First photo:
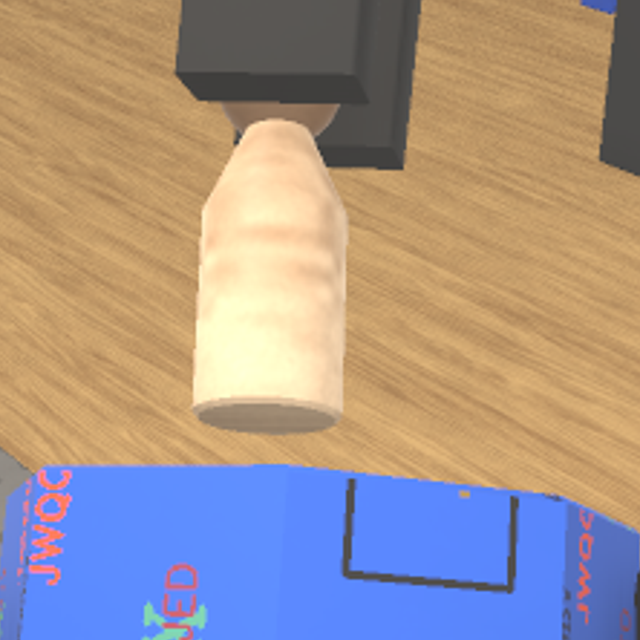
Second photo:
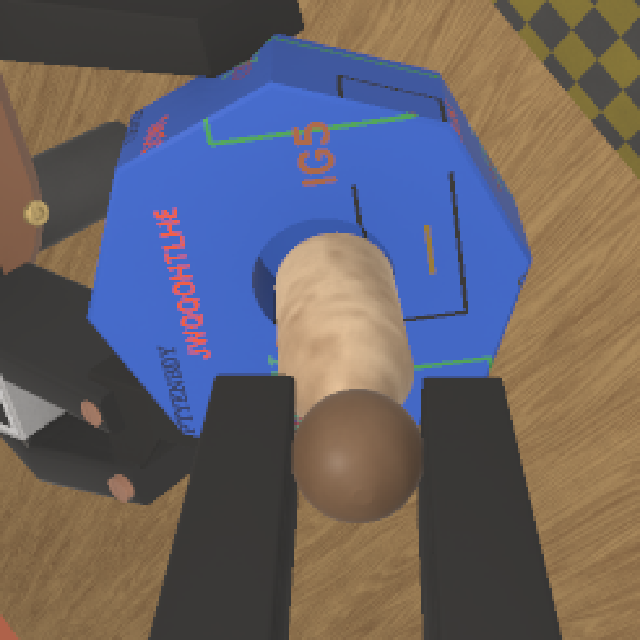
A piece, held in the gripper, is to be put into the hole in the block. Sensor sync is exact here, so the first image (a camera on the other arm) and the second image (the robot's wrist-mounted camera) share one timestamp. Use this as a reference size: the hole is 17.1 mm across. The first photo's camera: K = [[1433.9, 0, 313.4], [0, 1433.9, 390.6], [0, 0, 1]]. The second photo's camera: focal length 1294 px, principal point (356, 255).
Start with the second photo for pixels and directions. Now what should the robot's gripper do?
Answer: Swing the piece's tail end 3 degrees left and 3 degrees away from the camera, pivoting on its leading end. Move the piece 4.5 mm away from the camera. Then slide it straight in.
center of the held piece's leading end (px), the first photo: (267, 419)
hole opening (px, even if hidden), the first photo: (307, 511)
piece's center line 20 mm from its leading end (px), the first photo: (275, 209)
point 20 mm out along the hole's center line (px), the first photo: (323, 288)
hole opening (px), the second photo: (324, 281)
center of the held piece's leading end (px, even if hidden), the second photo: (334, 283)
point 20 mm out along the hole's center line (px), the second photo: (326, 378)
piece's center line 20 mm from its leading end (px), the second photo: (347, 379)
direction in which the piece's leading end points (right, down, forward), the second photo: [-0.08, -0.45, 0.89]
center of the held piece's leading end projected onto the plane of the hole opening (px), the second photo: (333, 248)
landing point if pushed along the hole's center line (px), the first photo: (260, 510)
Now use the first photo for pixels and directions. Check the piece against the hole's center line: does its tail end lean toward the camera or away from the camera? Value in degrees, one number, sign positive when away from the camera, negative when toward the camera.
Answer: 3
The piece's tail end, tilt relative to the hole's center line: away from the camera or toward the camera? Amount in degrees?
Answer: away, 3 degrees
